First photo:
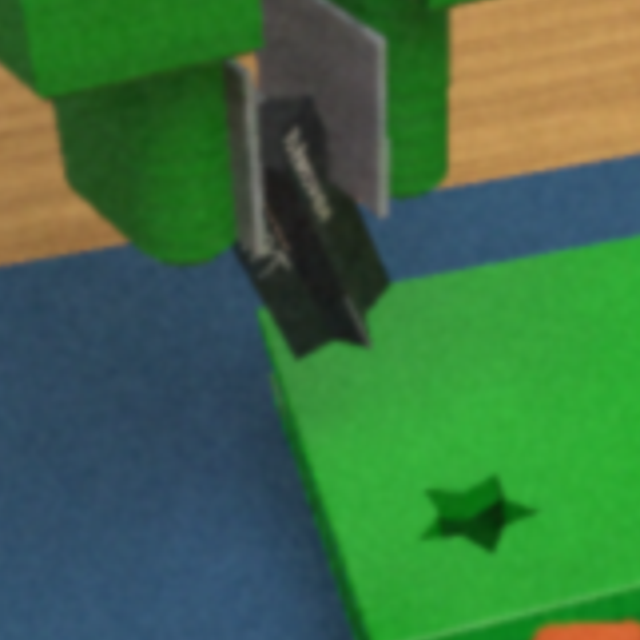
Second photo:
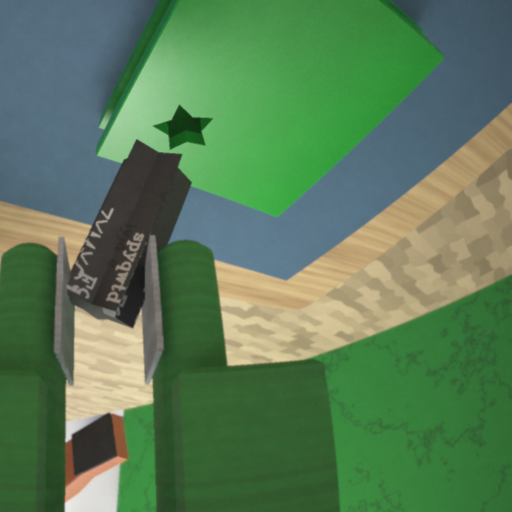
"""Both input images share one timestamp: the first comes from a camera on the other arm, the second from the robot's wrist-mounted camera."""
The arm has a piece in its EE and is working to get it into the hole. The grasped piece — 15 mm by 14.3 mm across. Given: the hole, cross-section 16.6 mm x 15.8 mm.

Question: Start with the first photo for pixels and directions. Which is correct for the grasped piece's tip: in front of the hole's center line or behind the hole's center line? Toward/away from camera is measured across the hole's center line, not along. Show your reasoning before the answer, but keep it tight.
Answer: The first photo: tip at [332, 311], hole at [475, 513]
The second photo: tip at [158, 164], hole at [184, 129]
Let g be the gap along the axis, d the offset away from the first photo's camera, and s the offset to the right in the first photo
s ≈ -14.5 mm
In the first photo it looks 25.5 mm out along the axis: 0.76 g + 0.65 d + 0.03 s = 25.5
In the second photo it looks 6.6 mm out along the axis: 0.66 g - 0.56 d + 0.5 s = 6.6
Solving: g = 27.5 mm, d = 7.7 mm
Answer: Behind
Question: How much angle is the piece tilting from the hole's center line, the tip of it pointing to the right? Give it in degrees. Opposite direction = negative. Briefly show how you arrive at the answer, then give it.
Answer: Tip at [332, 311]
20 mm back along its center line: [278, 204]
If it were straight, that would be at [308, 157]
The difference has a component of 33.3 px to the left
At about 9.3 px/mm, that's 33.3 / 9.3 = 3.6 mm
Its rear end leans asin(3.6 / 20) = 10° that way, so its tip points to the right
Answer: 10
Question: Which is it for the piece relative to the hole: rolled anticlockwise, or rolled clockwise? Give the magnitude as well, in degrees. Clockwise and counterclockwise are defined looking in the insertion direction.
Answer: 21 degrees anticlockwise
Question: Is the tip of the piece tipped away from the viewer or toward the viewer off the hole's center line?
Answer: Away
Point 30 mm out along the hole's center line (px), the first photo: [457, 318]
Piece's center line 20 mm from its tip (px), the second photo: [120, 250]
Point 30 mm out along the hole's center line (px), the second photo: [190, 218]
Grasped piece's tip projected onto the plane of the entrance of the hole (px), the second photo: [156, 84]
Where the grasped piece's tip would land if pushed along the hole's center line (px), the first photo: [360, 488]
